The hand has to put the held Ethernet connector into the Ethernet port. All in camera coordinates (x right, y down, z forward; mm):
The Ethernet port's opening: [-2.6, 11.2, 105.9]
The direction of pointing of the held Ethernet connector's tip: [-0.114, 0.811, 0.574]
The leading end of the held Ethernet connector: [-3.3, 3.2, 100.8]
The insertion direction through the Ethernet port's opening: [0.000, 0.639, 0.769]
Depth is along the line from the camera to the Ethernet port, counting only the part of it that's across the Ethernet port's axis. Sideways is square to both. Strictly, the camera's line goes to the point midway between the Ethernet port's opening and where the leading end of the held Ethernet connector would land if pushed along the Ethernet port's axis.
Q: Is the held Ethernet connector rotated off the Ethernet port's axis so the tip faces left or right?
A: Left
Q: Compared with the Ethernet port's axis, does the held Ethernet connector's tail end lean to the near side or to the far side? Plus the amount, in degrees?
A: 15° to the far side
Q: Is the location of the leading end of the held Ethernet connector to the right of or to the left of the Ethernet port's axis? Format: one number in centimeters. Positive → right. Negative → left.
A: -0.05
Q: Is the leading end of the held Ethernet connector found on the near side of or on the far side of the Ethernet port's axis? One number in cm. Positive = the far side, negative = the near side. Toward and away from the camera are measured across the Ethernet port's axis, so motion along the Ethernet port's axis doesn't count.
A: 0.30
